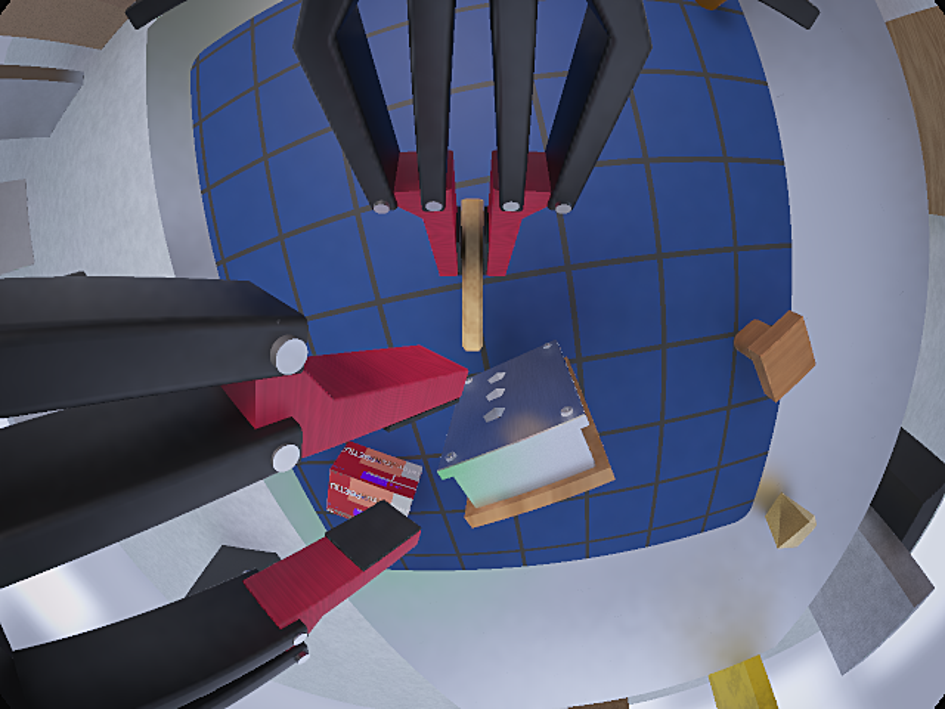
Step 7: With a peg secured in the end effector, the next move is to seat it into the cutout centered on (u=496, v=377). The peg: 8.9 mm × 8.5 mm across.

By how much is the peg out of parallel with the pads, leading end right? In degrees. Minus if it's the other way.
0
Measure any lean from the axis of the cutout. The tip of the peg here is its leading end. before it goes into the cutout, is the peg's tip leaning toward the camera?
no
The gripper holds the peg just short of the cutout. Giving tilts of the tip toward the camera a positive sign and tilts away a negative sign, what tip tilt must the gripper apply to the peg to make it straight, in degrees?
+6°
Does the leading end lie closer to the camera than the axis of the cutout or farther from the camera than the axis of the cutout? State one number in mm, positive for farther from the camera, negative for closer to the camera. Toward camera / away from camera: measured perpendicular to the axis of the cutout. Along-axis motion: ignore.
-13
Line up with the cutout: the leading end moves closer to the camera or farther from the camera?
Farther
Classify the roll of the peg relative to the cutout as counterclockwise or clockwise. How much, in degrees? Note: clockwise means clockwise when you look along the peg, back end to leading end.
Hard to tell from this view: somewhere between 11 deg clockwise and 24 deg counterclockwise. I'd look again from closer, or from another side.
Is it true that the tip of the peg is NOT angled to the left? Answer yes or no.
no
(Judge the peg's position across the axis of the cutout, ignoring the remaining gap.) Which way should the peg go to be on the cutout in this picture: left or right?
right
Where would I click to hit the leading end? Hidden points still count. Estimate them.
(472, 348)
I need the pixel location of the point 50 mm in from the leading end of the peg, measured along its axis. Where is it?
(472, 232)
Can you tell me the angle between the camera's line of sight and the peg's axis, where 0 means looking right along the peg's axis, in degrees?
71 deg
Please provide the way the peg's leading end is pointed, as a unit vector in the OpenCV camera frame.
[0.00, 0.94, 0.34]
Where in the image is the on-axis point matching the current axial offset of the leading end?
(475, 338)
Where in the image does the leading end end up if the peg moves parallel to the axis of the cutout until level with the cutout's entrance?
(495, 390)
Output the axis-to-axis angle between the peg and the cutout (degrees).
27 deg
